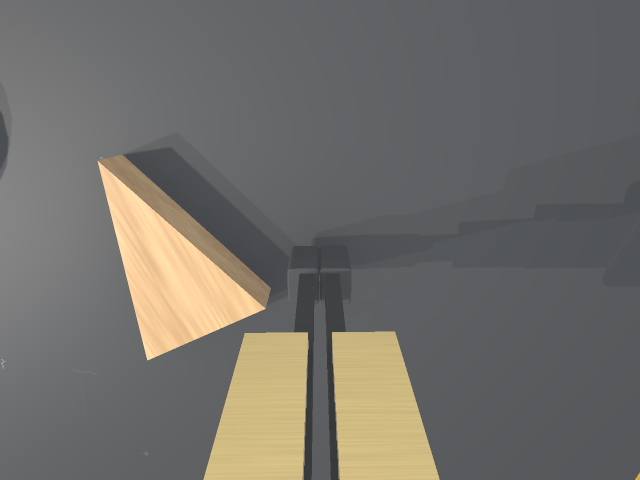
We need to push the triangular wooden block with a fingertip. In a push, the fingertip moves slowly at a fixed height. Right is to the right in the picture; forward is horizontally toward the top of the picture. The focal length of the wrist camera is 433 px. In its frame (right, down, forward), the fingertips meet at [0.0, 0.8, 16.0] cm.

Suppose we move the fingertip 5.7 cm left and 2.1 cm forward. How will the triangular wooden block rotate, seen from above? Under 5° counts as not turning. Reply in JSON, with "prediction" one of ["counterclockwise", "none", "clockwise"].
{"prediction": "counterclockwise"}

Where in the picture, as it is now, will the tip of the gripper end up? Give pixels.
[158, 205]

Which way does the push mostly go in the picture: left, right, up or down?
left

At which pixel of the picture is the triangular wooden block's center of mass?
[180, 272]
